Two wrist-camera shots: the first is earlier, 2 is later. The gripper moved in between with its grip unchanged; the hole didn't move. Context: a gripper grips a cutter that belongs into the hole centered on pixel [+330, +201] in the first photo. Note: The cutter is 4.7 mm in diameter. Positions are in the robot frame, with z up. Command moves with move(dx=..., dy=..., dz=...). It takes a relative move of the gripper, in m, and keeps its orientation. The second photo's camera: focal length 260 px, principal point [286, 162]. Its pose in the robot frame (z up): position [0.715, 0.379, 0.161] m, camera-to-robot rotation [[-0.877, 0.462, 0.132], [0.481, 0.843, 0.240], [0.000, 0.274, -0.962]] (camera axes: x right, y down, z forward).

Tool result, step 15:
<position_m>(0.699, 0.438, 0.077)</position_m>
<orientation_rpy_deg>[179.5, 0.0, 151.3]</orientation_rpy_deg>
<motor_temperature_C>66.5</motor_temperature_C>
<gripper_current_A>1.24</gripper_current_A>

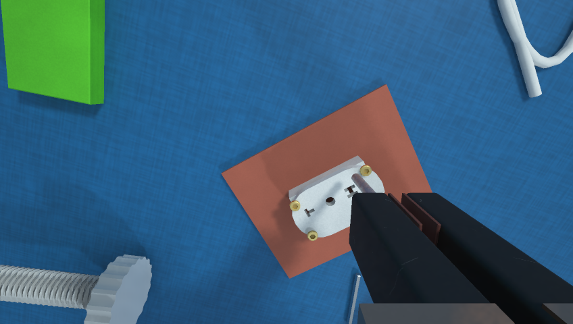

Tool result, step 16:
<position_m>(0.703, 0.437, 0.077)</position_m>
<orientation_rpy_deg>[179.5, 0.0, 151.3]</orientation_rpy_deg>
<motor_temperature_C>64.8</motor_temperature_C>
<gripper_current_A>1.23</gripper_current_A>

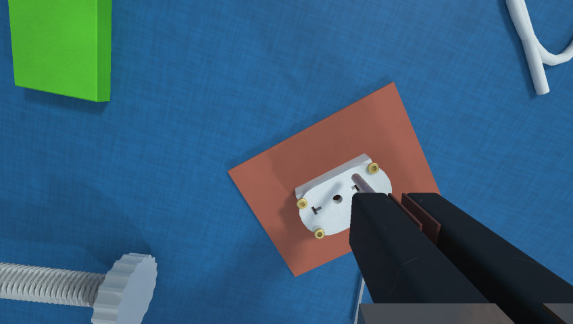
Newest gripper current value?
1.23 A

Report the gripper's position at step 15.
(0.699, 0.438, 0.077)

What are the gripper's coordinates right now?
(0.703, 0.437, 0.077)
